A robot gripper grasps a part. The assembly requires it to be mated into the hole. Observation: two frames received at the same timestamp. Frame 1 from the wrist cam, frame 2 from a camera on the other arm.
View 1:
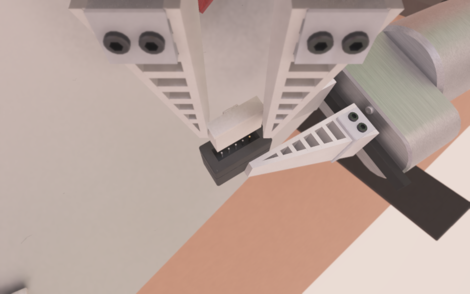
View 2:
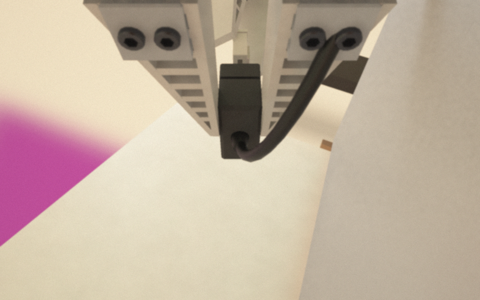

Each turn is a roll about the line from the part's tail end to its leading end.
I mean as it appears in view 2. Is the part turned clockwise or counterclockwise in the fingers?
clockwise
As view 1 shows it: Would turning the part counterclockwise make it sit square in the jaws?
no
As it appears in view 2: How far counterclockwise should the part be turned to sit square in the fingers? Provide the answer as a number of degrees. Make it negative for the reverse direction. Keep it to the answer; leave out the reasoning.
32
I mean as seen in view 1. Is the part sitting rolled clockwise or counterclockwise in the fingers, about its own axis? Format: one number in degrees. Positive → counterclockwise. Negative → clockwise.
32
